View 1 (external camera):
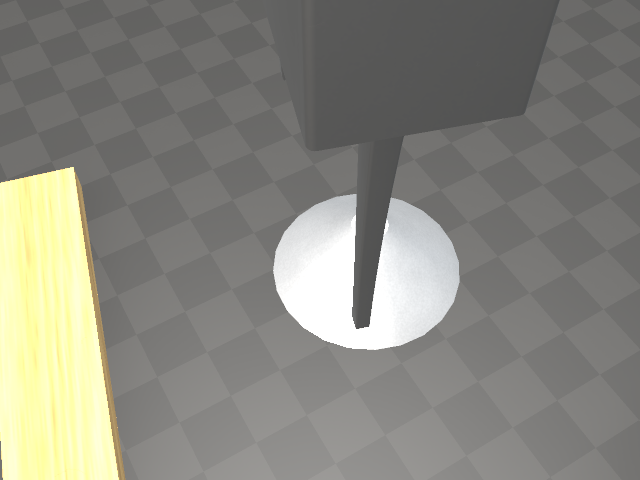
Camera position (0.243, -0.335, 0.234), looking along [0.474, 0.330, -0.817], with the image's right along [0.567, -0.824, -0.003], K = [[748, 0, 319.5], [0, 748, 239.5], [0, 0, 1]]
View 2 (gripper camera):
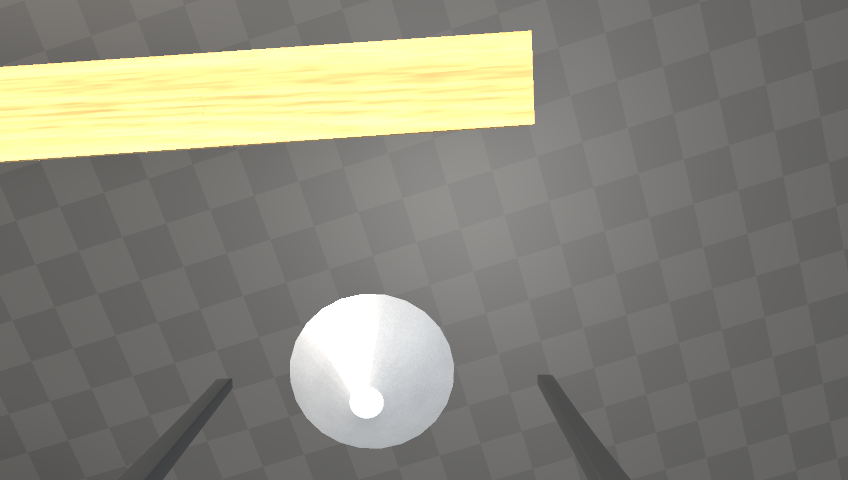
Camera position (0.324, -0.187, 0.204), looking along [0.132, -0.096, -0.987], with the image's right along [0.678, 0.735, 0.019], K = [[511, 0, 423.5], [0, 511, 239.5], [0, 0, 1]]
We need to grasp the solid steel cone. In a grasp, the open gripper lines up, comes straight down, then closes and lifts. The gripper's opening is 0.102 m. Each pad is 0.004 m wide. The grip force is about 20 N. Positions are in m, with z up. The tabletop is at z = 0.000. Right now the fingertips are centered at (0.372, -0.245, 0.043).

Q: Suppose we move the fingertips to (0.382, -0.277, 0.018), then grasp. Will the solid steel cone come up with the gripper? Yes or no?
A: No

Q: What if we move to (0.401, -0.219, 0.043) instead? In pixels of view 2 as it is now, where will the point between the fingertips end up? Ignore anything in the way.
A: (500, 389)

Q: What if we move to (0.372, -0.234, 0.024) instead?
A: (410, 339)

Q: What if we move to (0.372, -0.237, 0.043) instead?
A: (402, 366)
